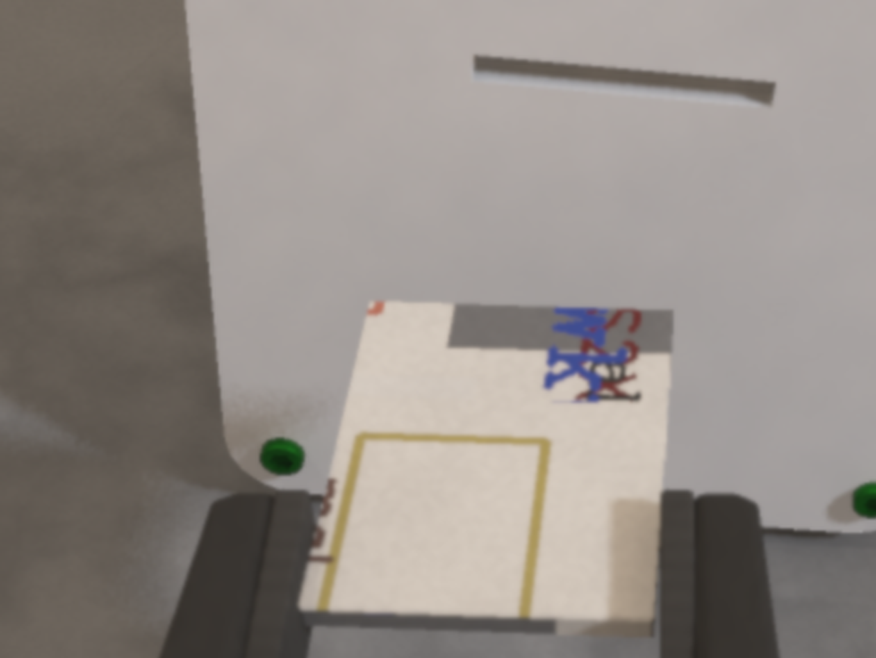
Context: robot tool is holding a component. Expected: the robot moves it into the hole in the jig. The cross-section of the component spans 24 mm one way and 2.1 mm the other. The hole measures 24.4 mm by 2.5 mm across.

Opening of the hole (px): (624, 81)
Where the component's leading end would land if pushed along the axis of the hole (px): (531, 193)
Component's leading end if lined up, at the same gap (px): (621, 200)

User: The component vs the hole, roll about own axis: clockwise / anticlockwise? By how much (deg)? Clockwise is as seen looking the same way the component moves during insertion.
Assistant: 6° anticlockwise

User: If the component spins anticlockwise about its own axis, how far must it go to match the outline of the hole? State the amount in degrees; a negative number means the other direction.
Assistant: -6
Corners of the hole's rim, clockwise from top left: (473, 54), (776, 82), (771, 108), (472, 81)
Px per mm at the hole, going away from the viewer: 10.5
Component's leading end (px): (522, 314)
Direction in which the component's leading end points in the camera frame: [0.04, -0.73, 0.69]

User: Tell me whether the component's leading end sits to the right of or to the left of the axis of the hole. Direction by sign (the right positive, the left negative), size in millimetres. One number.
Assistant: -7.1

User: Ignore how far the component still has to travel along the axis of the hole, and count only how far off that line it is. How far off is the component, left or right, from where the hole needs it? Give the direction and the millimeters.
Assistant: 7.1 mm left

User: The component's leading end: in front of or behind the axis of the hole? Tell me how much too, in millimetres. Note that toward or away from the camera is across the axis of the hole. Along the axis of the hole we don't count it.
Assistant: 11.8 mm behind

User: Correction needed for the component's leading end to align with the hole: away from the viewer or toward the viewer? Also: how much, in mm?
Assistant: 11.8 mm toward
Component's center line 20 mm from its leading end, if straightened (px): (507, 496)
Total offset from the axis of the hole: 13.8 mm
